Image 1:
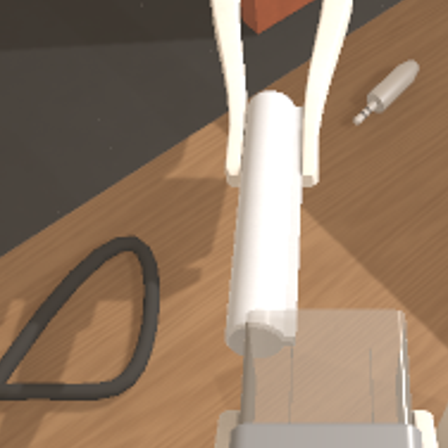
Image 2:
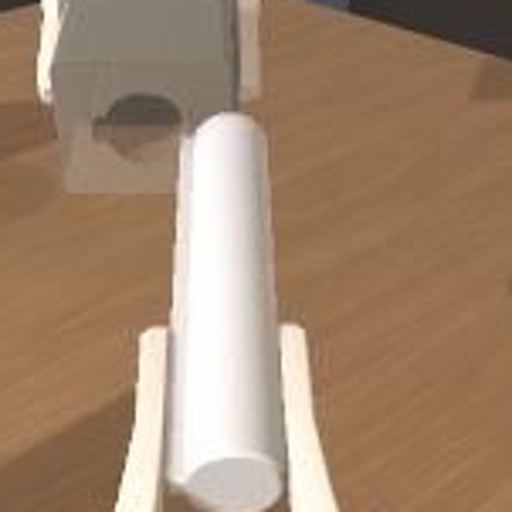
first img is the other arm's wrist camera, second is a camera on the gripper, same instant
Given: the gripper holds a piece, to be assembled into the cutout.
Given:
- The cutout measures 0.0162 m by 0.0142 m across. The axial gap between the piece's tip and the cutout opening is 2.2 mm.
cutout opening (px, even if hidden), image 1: [325, 348]
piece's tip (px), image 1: [255, 343]
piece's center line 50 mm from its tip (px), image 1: [267, 176]
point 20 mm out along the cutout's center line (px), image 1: [325, 272]
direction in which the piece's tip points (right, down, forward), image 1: [-0.01, 0.85, -0.53]
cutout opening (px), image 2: [144, 129]
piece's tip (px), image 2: [229, 142]
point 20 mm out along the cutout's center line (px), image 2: [138, 194]
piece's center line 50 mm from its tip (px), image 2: [232, 343]
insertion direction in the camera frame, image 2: [-0.03, -0.63, 0.78]
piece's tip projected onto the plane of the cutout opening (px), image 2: [229, 135]
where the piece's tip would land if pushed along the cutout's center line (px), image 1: [254, 352]
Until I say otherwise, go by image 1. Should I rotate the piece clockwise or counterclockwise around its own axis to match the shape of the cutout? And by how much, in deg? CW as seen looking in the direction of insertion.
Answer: 0°
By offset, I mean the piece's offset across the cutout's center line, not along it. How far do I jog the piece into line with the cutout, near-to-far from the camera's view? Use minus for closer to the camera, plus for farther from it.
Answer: -2 mm
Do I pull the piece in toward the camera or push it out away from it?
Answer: Pull it in toward the camera, 2 mm.
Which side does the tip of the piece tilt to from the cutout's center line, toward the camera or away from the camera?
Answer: toward
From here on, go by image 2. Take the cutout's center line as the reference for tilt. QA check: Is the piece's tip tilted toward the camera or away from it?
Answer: The tip is tilted 2° toward the camera.
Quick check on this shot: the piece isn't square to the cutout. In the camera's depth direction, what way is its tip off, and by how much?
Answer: Toward the camera, 2°
